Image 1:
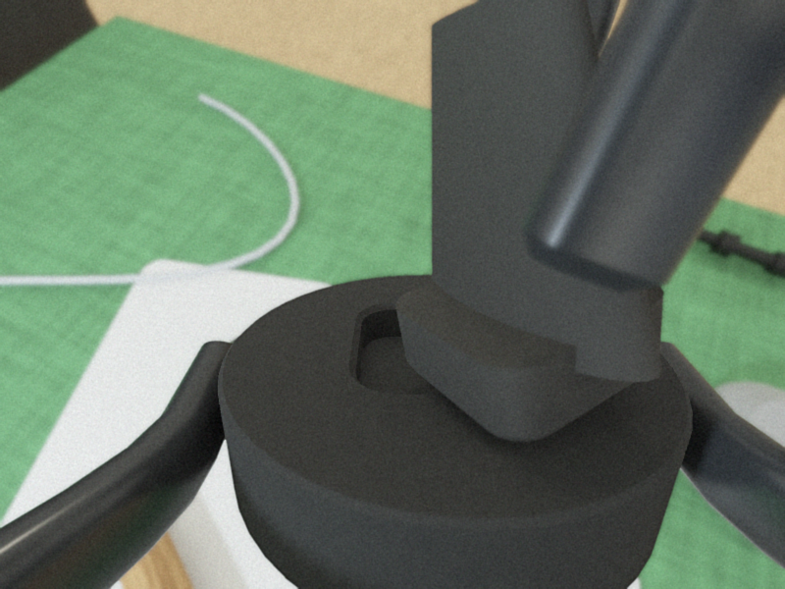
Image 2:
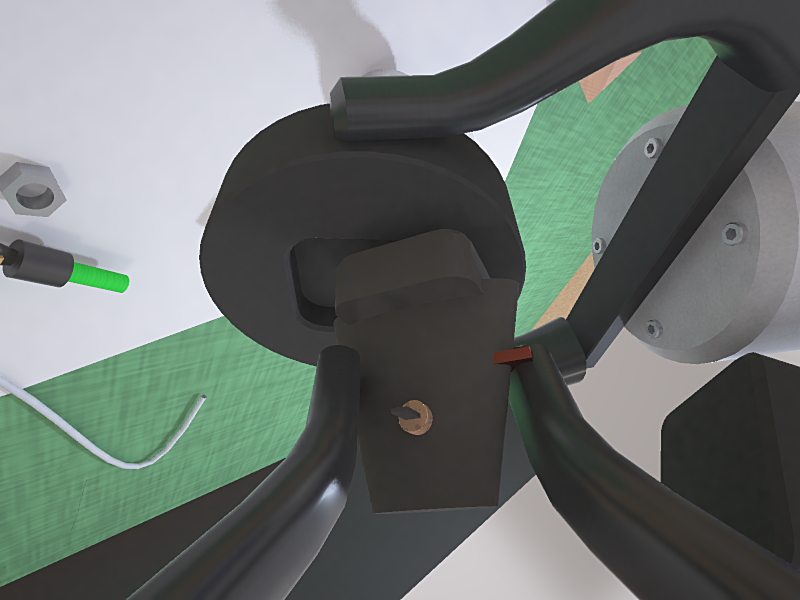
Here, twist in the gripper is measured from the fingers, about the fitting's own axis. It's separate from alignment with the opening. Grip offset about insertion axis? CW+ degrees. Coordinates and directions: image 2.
-26°
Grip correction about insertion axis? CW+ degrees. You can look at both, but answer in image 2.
+26°
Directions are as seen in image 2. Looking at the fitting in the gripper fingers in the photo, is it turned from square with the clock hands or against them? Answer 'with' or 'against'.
against
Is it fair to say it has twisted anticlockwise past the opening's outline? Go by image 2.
Yes
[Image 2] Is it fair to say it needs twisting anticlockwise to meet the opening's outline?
No
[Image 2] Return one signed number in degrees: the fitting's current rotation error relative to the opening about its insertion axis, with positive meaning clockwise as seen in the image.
-28
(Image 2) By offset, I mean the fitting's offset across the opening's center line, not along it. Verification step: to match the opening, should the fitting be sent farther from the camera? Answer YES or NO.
YES
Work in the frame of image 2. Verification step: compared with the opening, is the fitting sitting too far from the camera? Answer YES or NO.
NO
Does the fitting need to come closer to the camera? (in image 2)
No.
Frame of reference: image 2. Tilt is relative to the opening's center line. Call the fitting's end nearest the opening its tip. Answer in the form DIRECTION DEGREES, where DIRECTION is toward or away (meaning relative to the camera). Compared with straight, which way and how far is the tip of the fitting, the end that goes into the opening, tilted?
toward 11
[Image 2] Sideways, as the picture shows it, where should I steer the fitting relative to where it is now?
Further left
